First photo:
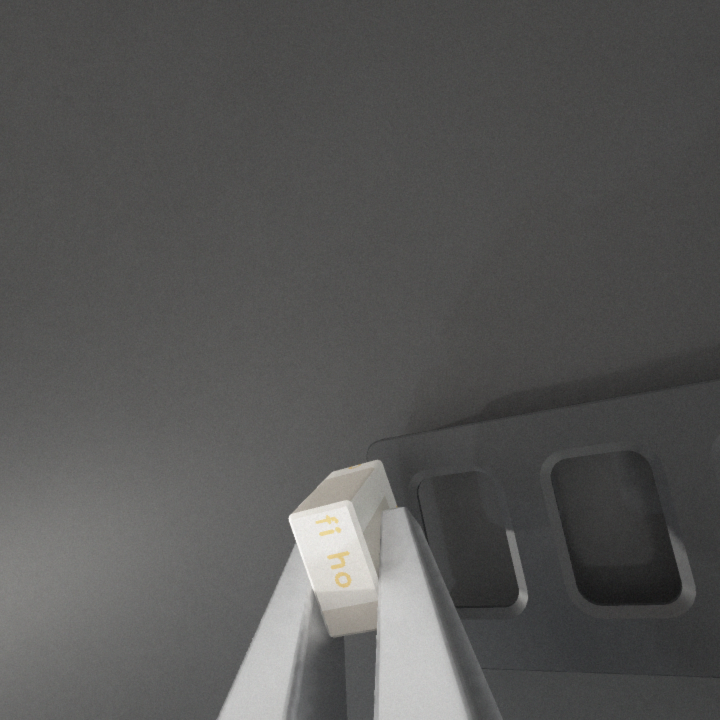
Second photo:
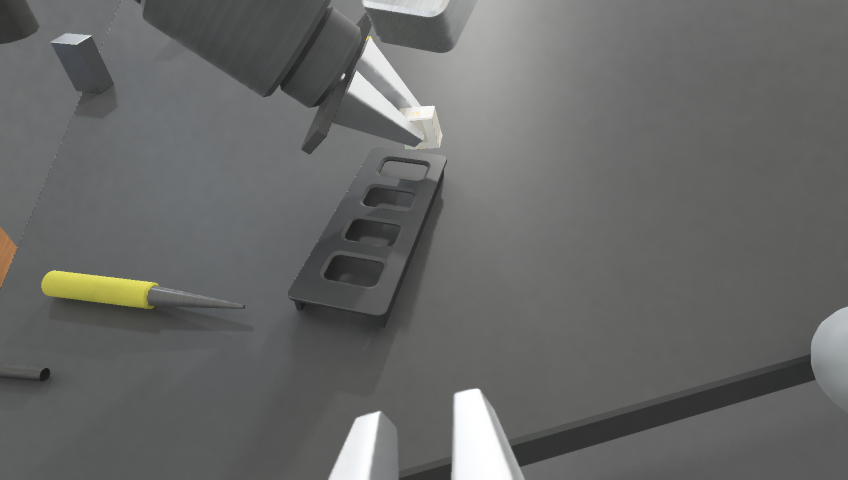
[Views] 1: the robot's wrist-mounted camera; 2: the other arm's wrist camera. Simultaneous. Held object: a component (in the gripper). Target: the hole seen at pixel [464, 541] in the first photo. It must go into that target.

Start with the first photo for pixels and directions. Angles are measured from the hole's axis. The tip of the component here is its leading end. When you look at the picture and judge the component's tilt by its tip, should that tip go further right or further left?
The tip should go further right.
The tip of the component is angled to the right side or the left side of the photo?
It is angled to the left side.
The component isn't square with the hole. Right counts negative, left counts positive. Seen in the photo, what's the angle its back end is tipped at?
-12°
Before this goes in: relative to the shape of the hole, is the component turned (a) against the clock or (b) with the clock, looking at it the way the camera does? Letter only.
a
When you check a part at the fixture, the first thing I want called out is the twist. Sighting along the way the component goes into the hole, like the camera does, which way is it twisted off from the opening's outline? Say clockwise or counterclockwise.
counterclockwise
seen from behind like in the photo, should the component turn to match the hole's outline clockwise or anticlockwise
clockwise
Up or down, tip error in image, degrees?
Up 7°
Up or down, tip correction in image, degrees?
Down 7°
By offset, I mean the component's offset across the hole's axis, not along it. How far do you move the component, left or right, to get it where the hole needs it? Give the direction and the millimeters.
17.6 mm right
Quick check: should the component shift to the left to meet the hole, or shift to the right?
It should shift to the right.
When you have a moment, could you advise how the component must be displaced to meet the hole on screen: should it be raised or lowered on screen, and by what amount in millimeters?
Lowered, 6.5 mm
